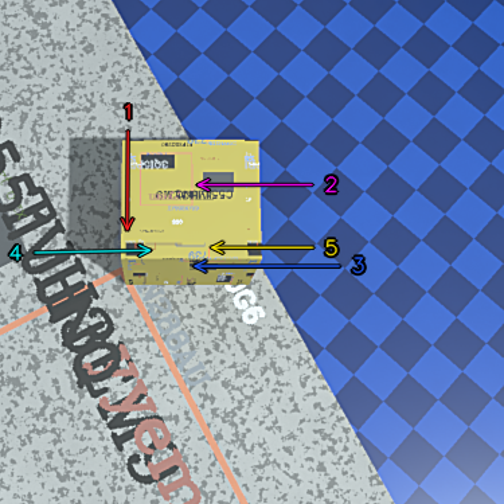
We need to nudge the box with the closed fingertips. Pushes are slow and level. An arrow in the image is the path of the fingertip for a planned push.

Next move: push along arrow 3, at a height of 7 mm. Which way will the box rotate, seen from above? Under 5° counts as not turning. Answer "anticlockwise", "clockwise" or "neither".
clockwise

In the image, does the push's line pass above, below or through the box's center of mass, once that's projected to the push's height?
Below it

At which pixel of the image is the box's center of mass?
[188, 216]

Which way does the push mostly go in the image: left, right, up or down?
left

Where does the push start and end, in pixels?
From [339, 266] to [195, 266]
